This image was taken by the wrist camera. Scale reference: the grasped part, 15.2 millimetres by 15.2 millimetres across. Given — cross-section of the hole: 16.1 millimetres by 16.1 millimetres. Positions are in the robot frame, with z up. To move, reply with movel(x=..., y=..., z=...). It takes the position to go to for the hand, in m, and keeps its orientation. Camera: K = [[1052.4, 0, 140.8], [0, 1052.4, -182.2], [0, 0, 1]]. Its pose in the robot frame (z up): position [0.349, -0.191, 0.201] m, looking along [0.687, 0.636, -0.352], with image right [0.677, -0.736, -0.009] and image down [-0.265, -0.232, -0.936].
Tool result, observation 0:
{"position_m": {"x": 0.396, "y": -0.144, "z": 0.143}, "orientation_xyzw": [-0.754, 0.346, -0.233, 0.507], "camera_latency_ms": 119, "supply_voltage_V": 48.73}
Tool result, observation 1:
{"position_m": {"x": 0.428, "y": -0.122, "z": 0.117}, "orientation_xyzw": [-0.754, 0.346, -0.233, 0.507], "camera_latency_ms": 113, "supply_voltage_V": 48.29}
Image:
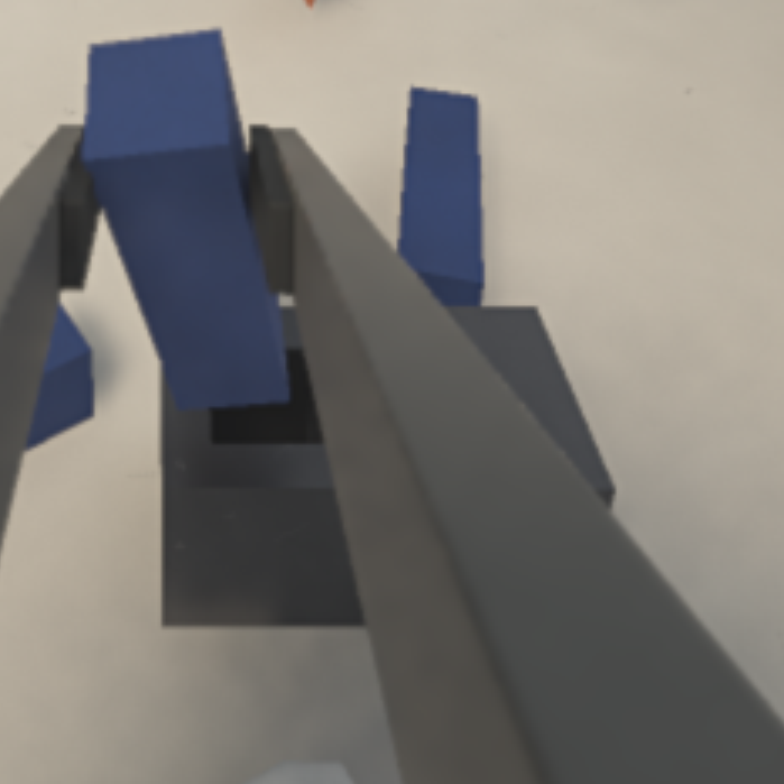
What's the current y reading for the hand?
-0.122 m
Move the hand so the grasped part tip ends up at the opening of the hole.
movel(x=0.433, y=-0.125, z=0.107)
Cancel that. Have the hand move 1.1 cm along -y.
movel(x=0.428, y=-0.133, z=0.117)
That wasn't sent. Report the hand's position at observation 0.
{"x": 0.396, "y": -0.144, "z": 0.143}
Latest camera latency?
113 ms
